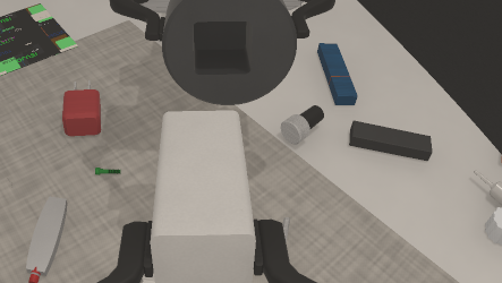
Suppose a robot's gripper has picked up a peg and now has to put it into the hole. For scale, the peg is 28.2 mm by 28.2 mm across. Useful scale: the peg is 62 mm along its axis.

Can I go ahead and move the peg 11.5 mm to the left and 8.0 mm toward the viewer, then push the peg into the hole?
No. That move goes the wrong way. Shift the peg 11.5 mm to the right and 8.0 mm toward the viewer. Then guide it straight in.
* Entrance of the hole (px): (222,48)
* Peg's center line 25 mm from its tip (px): (202,184)
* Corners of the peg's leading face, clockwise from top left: (162,111), (239,110), (237,170), (166,171)
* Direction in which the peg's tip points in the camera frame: [0.00, -0.45, 0.89]
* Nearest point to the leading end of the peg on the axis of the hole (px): (231,122)
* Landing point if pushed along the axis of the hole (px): (200,64)
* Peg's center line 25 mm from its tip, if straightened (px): (202,184)
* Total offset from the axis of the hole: 14.0 mm
